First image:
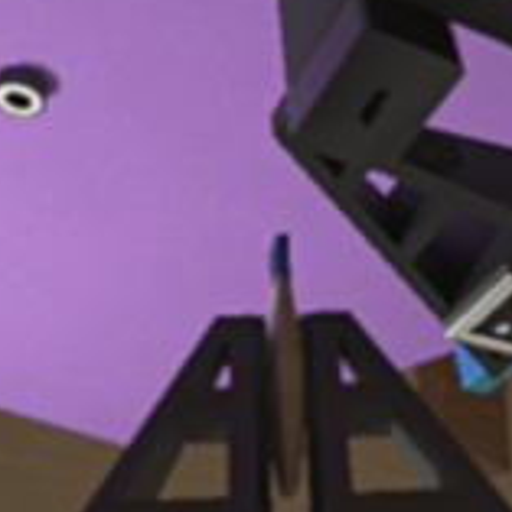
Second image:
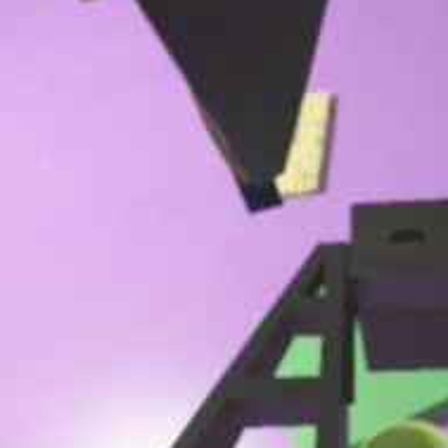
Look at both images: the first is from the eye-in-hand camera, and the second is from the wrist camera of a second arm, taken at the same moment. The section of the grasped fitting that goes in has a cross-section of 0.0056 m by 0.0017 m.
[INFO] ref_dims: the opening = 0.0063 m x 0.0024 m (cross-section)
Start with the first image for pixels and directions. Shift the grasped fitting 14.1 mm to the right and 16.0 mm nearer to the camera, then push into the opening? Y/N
No. Swing the grasped fitting's rear end 2° nearer to the camera, pivoting on its tip. Twist it 14° clockwise, as seen from its rear end. Then make that move, and push it straight in.
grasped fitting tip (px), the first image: x=278, y=244
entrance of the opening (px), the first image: x=375, y=106
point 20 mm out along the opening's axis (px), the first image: x=397, y=229
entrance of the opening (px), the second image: x=408, y=235
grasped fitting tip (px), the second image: x=266, y=206
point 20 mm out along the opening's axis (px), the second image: x=404, y=140
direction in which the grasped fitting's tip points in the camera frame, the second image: [0.11, 0.55, 0.83]
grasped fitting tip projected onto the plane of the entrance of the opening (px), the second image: x=272, y=229
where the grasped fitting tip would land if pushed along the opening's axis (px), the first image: x=275, y=214
